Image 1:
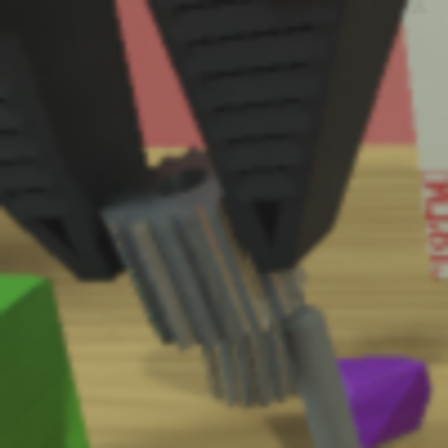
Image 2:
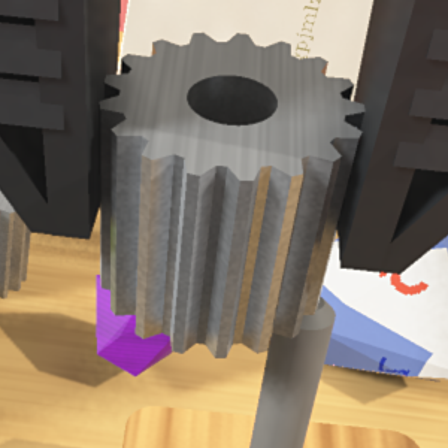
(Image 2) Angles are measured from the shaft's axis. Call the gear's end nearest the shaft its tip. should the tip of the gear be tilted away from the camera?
no
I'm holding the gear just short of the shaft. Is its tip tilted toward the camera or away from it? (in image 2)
Away from the camera.
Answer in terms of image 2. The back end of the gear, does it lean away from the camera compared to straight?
No
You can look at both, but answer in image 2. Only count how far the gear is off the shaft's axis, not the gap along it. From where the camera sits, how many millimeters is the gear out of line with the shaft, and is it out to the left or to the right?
9.5 mm, to the left
